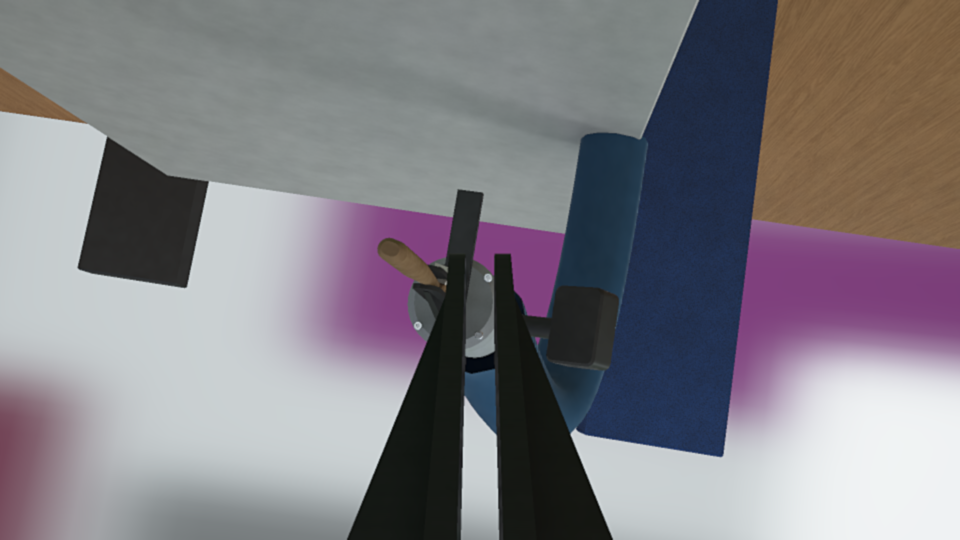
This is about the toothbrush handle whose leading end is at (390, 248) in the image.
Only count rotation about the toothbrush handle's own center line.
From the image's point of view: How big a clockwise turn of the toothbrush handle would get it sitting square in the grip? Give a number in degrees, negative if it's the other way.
-13
